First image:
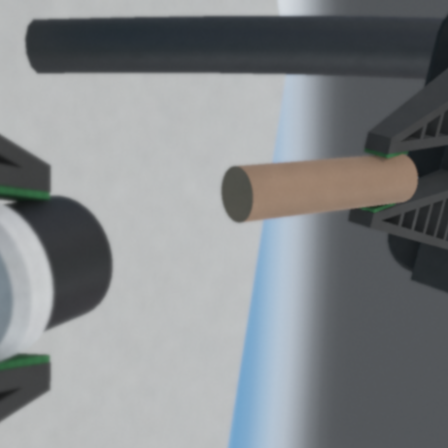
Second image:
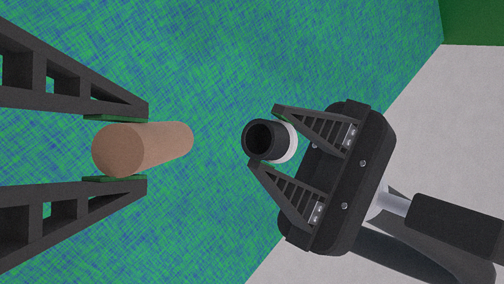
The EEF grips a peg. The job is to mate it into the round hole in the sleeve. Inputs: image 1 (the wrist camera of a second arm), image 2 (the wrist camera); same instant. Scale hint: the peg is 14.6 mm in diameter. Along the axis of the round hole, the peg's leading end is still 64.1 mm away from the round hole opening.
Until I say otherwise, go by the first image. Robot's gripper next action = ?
Tilt the peg's tail end 8° toward the top of the picture and 29° to the far side, pivoting on its tip. Shift the peg 0.0026 m toward the bottom of the picture and 0.0040 m to the far side. Then push it straight in.
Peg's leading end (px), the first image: (236, 194)
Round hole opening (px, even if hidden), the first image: (63, 256)
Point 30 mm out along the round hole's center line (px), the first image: (154, 229)
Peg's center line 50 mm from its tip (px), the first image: (377, 180)
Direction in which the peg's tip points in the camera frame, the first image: [-0.82, 0.12, -0.56]
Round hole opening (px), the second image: (257, 138)
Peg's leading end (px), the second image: (176, 139)
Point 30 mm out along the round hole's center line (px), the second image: (223, 134)
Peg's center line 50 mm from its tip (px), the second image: (130, 148)
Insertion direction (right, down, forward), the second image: [0.55, 0.06, 0.83]
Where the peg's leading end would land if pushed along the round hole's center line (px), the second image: (260, 146)
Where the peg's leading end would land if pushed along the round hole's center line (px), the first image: (75, 237)
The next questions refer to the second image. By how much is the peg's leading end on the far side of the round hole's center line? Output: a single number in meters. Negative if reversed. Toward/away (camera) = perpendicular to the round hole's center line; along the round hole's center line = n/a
-0.0026
